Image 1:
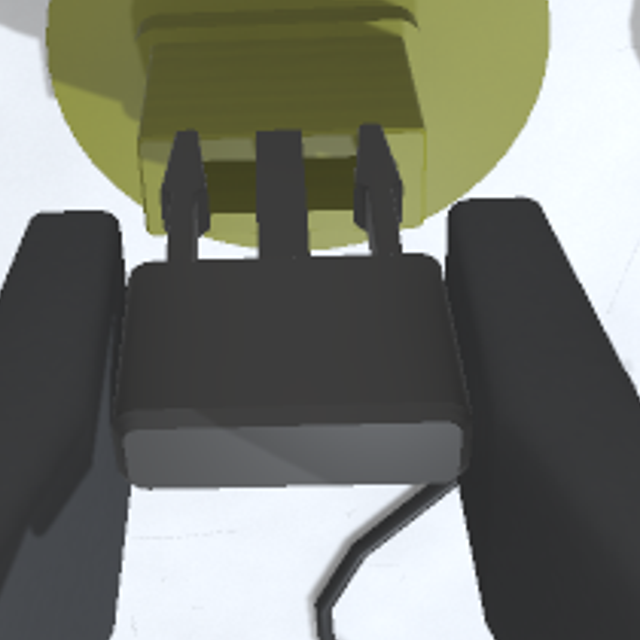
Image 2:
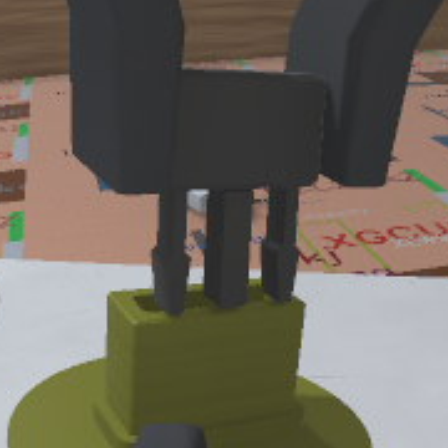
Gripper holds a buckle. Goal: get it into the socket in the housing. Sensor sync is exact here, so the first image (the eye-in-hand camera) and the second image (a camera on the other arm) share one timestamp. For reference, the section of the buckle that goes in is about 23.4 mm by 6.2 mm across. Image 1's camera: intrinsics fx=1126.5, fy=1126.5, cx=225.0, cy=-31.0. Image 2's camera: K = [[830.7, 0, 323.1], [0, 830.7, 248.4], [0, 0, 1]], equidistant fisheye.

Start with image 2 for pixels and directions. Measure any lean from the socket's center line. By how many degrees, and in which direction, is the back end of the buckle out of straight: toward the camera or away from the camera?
4°, away from the camera
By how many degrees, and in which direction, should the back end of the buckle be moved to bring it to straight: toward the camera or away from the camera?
4°, toward the camera
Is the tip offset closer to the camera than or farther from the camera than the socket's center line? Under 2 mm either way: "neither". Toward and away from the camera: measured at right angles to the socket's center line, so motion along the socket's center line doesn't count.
Closer
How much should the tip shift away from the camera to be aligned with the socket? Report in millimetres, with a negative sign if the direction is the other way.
5
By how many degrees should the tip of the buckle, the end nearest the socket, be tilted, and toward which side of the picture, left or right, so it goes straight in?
2° to the left
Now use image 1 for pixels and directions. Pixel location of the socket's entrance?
(282, 185)
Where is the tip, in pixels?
(279, 150)
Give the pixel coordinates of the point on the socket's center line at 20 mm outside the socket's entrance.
(288, 322)
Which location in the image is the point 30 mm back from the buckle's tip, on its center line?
(289, 392)
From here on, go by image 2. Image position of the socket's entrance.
(207, 297)
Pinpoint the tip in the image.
(224, 302)
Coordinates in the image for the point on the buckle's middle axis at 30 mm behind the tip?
(235, 109)
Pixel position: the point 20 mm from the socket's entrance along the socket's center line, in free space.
(217, 177)
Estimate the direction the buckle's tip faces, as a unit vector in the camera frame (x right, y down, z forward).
[-0.08, 0.97, 0.24]
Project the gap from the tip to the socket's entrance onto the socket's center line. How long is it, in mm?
1 mm
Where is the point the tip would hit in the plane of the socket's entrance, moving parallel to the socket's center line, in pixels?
(223, 310)
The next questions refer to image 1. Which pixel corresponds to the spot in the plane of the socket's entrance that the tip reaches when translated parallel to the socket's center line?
(278, 143)
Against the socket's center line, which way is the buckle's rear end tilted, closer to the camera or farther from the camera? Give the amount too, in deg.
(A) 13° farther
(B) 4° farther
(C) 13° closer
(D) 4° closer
B
